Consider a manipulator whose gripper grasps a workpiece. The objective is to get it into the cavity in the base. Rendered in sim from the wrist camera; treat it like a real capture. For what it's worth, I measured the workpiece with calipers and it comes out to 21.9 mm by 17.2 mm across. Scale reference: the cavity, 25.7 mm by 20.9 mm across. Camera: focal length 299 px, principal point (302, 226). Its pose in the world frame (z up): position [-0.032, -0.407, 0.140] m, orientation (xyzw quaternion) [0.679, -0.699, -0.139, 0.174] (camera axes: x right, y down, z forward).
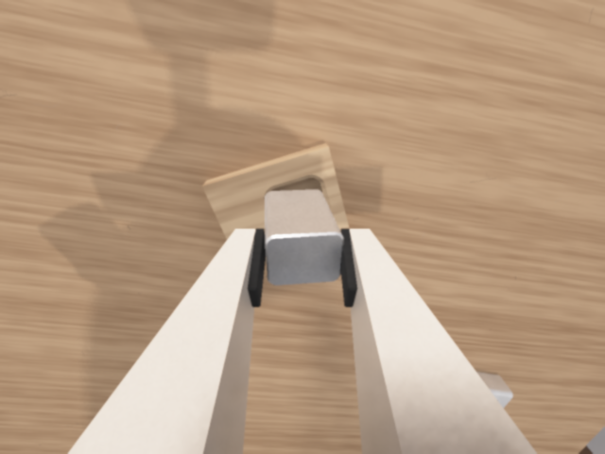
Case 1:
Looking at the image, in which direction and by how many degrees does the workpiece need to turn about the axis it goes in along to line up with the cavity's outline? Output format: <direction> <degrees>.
counterclockwise 16.5
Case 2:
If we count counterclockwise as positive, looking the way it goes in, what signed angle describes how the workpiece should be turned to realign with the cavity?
16.5°
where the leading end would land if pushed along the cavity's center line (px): (292, 188)
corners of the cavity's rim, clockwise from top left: (265, 192), (318, 176), (329, 215), (279, 230)
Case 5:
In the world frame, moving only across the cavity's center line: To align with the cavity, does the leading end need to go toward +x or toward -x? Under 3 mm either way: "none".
-x
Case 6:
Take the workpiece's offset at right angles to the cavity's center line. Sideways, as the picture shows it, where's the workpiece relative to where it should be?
Too far left
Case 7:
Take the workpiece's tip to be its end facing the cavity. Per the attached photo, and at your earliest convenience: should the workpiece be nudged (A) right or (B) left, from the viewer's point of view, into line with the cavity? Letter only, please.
A
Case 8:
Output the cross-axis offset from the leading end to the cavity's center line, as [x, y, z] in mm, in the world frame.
[-8.3, -2.6, 0.0]
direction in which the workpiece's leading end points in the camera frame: [-0.12, -0.47, 0.88]
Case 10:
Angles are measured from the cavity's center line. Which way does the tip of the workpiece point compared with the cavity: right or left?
Left
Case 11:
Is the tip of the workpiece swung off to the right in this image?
No.
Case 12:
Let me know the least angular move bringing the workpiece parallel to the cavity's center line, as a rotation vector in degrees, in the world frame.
[-3, 3, 0]
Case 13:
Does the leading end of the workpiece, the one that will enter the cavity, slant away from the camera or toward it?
toward
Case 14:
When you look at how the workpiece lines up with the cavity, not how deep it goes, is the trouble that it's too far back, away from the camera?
No
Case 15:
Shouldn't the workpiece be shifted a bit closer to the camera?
No
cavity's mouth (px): (298, 204)
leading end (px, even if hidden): (294, 210)
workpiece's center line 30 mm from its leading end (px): (303, 253)
